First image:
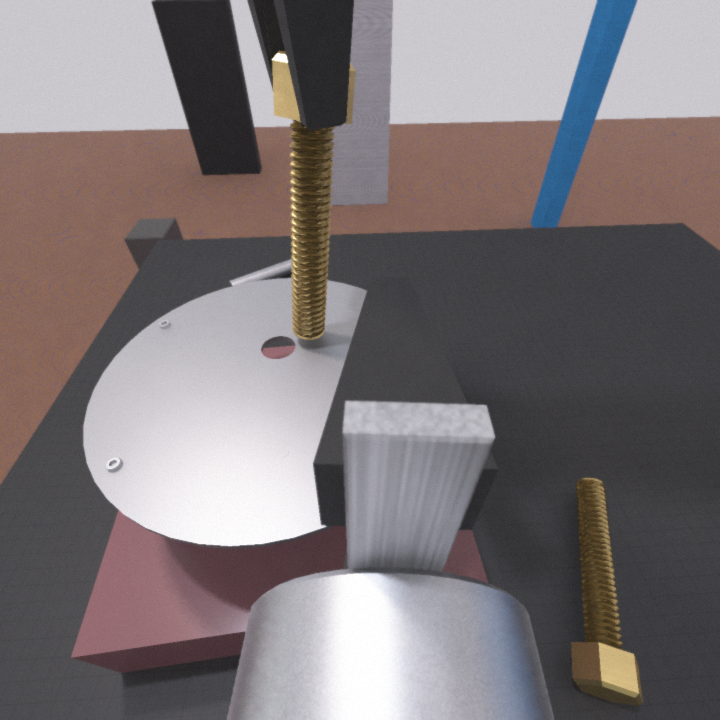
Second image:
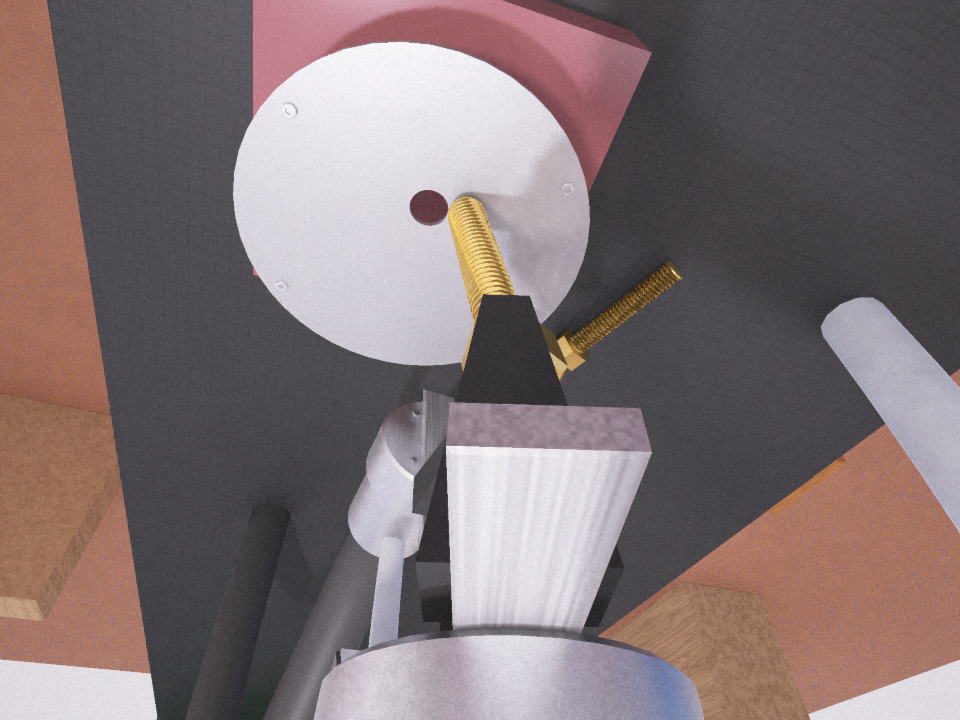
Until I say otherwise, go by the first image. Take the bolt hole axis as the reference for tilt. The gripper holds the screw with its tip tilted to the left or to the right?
The tip is tilted to the left.

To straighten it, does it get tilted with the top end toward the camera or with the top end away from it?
Top toward

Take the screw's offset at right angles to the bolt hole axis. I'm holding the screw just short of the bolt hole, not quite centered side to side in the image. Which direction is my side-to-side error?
Rightward.

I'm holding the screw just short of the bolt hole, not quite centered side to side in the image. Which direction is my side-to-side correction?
Leftward.

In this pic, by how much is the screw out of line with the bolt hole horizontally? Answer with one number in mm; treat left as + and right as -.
-15.7 mm

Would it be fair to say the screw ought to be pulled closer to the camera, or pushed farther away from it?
pulled
